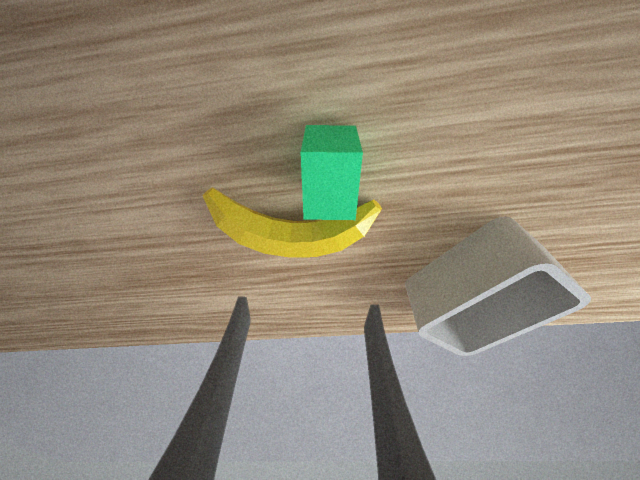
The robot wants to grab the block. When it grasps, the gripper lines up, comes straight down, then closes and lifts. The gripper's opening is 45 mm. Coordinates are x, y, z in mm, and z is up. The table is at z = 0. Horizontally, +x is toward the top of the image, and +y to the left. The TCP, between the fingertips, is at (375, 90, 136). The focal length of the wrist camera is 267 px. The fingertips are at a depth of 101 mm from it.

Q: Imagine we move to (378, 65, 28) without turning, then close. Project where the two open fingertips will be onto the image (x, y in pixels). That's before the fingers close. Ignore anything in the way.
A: (321, 173) and (387, 177)

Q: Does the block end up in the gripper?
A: No

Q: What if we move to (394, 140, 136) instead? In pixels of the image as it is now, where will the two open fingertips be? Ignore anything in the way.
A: (89, 271) and (225, 279)

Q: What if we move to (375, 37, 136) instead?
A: (390, 311) and (508, 318)

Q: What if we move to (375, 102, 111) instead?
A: (236, 260) and (335, 266)

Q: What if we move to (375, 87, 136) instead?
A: (258, 307) and (376, 314)

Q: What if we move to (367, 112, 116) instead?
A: (215, 282) and (314, 288)

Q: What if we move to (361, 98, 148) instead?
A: (229, 357) and (347, 363)

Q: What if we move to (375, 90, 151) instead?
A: (238, 346) and (372, 354)
